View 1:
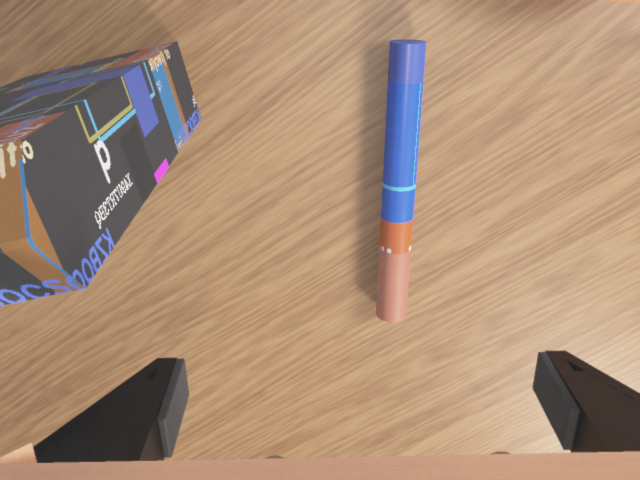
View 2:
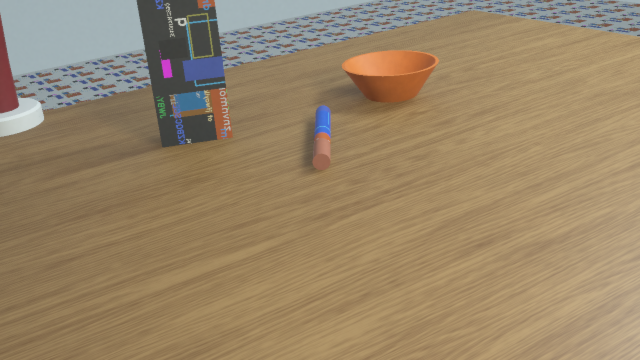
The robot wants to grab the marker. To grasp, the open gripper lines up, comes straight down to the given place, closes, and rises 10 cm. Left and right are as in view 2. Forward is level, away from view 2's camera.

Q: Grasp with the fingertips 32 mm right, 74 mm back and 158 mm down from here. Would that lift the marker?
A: Yes.
